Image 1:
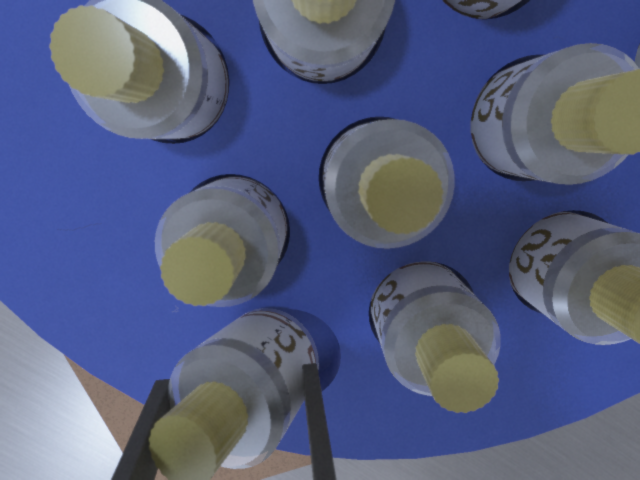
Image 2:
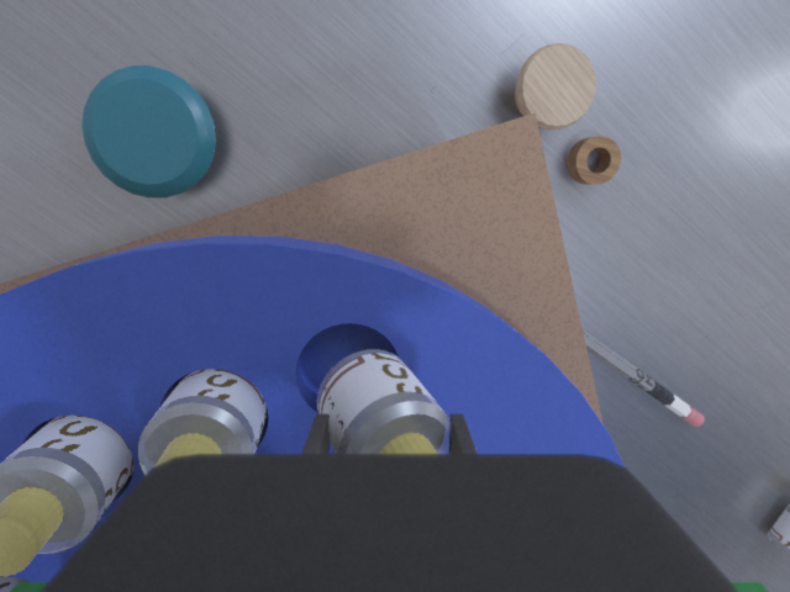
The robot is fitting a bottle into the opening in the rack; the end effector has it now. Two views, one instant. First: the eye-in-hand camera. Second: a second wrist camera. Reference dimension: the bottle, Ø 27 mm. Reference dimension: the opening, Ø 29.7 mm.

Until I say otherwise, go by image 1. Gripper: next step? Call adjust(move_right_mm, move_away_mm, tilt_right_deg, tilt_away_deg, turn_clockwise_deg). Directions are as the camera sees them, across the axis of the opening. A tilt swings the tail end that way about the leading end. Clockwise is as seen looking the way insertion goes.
adjust(4.4, 2.6, 17, 4, 0)
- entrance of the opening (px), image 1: (289,356)
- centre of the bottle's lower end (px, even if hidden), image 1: (273,353)
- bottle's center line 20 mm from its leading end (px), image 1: (239,390)
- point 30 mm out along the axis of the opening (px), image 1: (278,436)
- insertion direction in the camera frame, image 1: [0.01, -0.24, 0.97]
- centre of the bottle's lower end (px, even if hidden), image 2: (362,389)
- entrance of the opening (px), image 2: (348,373)
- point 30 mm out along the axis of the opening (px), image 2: (351,427)
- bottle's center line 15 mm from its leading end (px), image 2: (382,421)
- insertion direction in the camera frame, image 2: [-0.10, -0.22, 0.97]
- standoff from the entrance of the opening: 4 mm
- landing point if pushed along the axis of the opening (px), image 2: (362,384)
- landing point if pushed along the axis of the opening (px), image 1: (275,346)
